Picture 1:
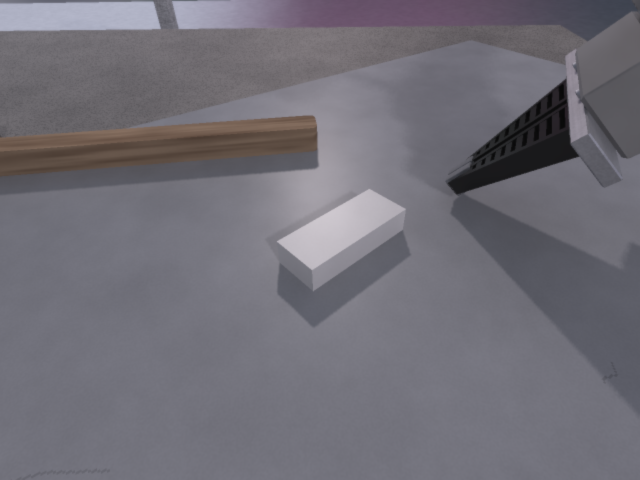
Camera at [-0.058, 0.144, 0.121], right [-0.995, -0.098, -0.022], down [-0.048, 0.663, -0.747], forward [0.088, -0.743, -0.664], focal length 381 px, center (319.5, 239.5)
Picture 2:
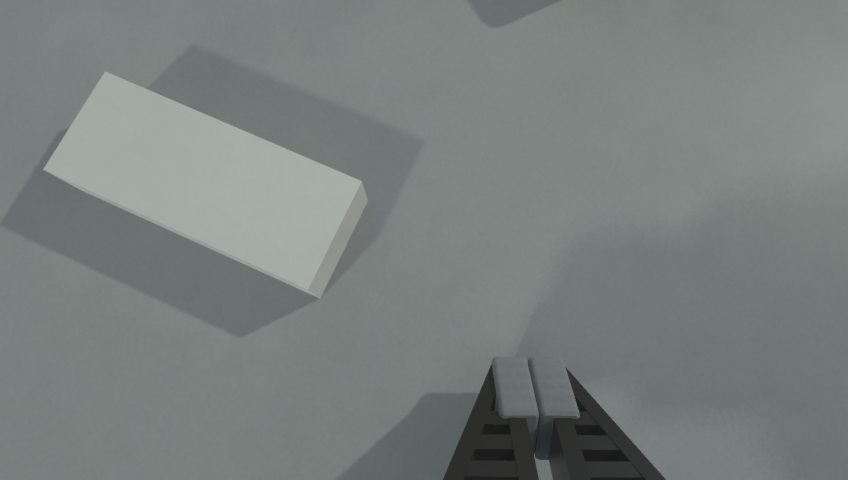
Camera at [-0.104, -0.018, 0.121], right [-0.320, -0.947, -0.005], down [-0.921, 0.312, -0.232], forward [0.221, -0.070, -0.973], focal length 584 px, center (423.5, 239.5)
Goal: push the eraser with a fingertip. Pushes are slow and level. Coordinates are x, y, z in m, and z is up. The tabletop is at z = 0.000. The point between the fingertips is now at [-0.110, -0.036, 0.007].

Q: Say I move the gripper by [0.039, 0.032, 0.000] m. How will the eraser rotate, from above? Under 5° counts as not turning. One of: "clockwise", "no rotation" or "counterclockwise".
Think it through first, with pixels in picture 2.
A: The push goes from [524, 378] to [304, 242].
In picture 2, it goes mostly left.
The center of mass is at [213, 185].
The push's line passes through the center of mass.
Pushing left, through the center of mass, slides it with almost no turn.
Answer: no rotation
